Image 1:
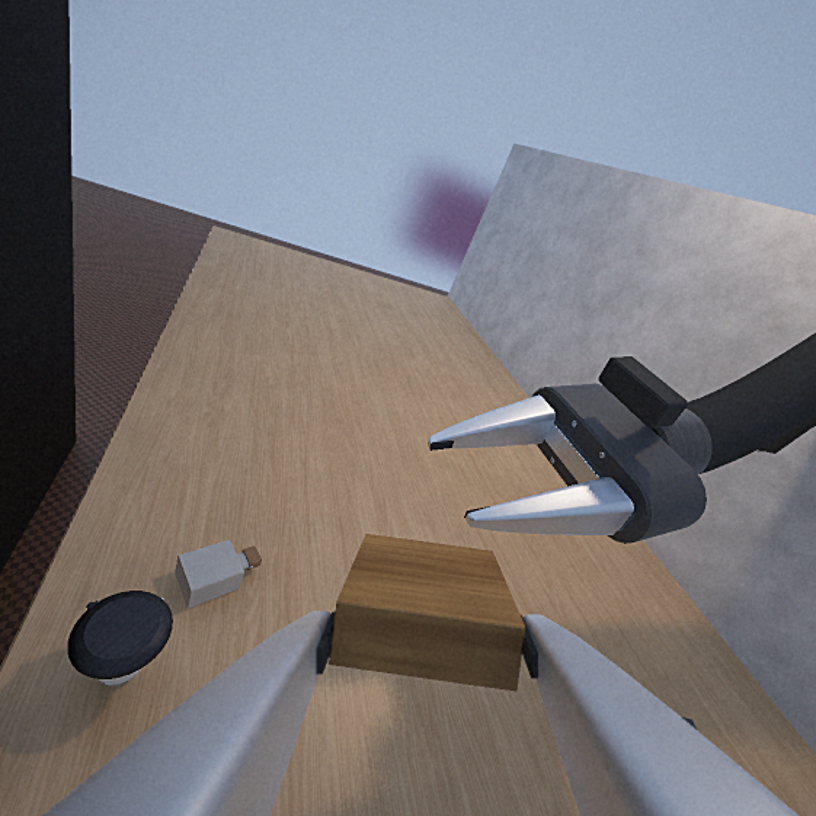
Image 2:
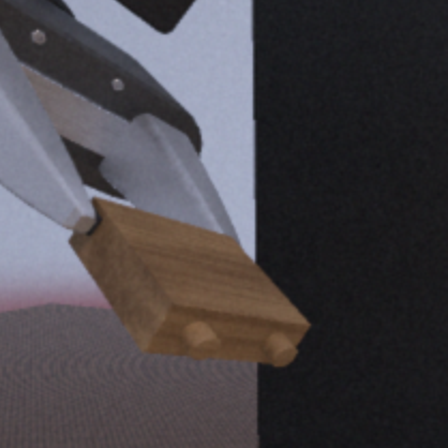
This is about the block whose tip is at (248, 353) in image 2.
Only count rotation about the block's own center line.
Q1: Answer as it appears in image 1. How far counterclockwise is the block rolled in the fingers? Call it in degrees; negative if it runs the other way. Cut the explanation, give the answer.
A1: -7.0
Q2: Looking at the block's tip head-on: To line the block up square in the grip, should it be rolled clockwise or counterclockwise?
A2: Clockwise
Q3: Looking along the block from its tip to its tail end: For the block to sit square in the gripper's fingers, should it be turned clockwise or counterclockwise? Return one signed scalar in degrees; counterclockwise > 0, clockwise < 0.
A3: -7.0
